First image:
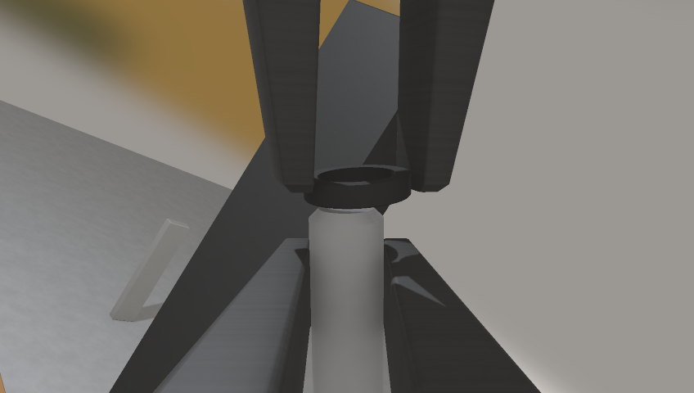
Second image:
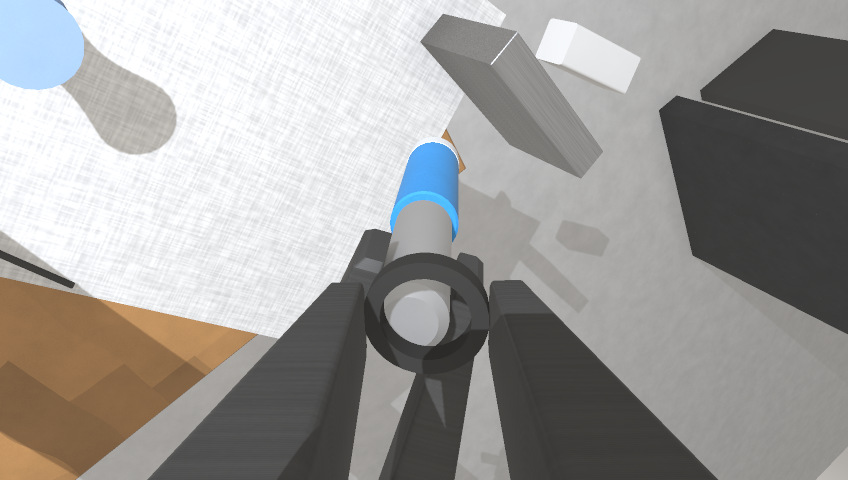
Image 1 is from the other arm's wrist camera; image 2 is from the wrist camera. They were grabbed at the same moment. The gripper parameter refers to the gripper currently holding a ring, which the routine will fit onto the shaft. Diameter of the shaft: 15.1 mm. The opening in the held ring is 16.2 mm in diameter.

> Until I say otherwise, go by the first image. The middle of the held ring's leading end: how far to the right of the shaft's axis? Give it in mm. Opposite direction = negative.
+2.3
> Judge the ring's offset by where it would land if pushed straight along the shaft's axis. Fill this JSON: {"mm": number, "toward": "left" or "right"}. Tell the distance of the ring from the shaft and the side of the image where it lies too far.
{"mm": 2.3, "toward": "right"}
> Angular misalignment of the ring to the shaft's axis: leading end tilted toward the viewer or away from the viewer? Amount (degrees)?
3° away
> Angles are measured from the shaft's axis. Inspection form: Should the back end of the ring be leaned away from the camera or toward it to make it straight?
The back end should be leaned 3° away from the camera.
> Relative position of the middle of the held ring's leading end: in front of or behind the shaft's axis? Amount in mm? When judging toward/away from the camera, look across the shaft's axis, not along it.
5.0 mm behind
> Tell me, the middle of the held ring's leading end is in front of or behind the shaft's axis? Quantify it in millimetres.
5.0 mm behind
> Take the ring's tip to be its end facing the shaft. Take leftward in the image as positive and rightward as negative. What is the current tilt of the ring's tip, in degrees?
-2°
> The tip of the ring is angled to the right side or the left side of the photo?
It is angled to the right side.
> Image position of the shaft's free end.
(346, 207)
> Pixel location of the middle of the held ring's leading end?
(357, 195)
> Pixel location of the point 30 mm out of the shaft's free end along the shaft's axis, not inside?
(344, 52)
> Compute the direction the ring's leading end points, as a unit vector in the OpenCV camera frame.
[0.05, 0.97, 0.23]
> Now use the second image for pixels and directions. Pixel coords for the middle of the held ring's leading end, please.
(427, 307)
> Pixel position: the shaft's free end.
(408, 323)
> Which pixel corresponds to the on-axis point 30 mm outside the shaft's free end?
(393, 425)
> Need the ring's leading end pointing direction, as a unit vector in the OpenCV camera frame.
[0.10, -0.39, 0.92]
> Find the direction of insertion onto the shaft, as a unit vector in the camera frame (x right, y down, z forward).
[0.05, -0.36, 0.93]
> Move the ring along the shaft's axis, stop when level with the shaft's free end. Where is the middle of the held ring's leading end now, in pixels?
(428, 304)
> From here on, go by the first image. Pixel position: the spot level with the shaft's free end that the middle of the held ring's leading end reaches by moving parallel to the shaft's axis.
(357, 202)
